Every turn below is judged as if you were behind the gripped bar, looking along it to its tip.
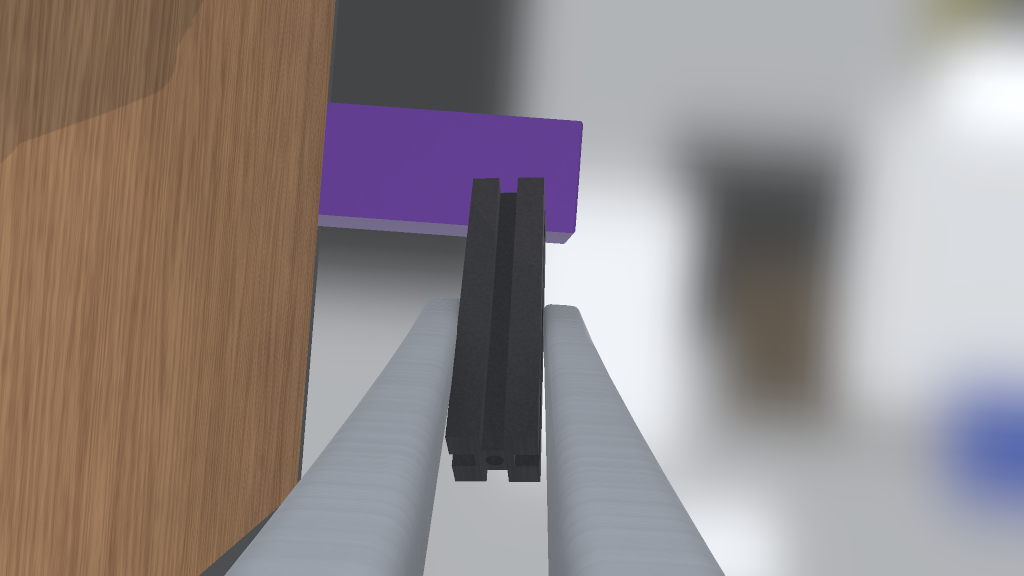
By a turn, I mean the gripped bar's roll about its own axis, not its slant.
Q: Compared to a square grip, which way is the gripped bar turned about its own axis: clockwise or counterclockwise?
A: Counterclockwise
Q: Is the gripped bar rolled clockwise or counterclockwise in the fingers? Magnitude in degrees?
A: 6° counterclockwise
